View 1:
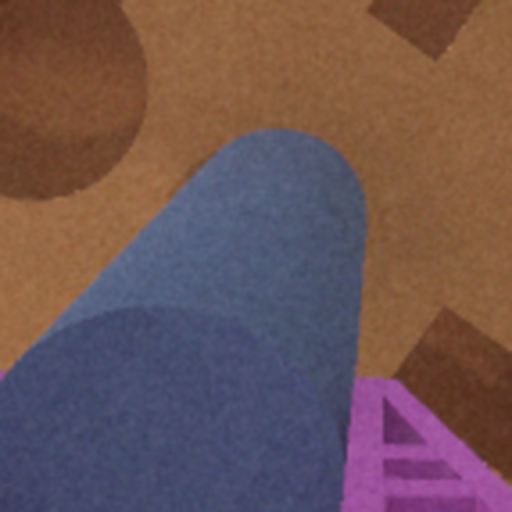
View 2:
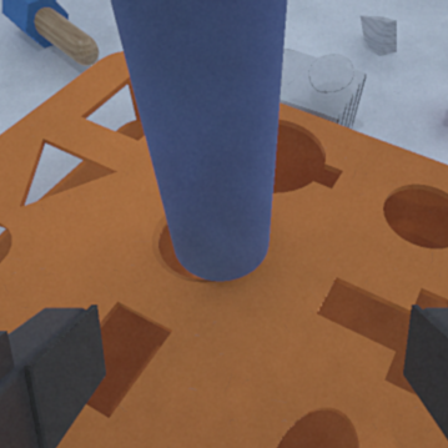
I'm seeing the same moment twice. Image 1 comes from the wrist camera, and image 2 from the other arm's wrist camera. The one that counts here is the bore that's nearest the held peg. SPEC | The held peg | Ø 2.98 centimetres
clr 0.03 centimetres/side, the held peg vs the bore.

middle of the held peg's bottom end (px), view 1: [278, 216]
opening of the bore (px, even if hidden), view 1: [256, 241]
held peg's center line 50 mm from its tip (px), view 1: [243, 295]
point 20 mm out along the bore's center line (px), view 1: [238, 266]
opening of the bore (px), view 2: [205, 238]
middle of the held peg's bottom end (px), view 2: [221, 240]
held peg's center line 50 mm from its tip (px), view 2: [208, 95]
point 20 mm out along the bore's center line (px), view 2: [200, 193]
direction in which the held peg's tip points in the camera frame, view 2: [-0.02, 0.48, 0.88]
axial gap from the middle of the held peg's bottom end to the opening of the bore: 3.7 mm
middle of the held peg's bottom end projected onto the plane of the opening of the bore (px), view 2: [221, 247]
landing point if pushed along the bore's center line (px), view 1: [281, 212]
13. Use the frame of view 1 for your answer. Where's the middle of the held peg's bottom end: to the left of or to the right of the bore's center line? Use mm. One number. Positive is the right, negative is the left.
4.3
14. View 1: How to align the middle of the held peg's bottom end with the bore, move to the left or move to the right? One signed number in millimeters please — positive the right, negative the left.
-4.3
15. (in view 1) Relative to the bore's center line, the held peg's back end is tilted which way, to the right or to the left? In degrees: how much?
right, 2 degrees
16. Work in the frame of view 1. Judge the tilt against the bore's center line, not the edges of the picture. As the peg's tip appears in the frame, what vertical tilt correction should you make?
Tip tilted down
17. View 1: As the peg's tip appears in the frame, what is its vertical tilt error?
Tip tilted up
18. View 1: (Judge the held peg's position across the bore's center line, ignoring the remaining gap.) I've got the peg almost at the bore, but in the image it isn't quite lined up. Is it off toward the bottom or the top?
top
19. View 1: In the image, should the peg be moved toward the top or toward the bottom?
Bottom
